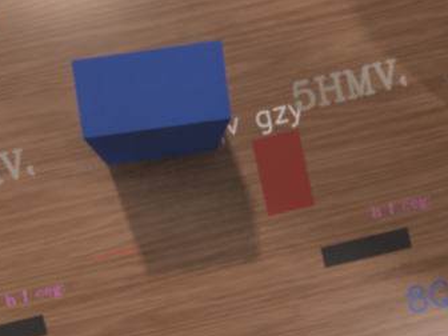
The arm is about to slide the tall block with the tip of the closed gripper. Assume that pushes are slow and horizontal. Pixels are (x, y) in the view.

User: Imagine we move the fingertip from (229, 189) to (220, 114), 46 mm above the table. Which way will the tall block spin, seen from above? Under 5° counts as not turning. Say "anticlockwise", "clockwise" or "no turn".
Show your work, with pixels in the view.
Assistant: In the view, it goes mostly up.
The center of mass is at (155, 112). Projected to the push's height, it's at (154, 108).
The push's line passes right of the center of mass.
Pushing up, right of the center of mass, turns it counterclockwise.
Answer: anticlockwise
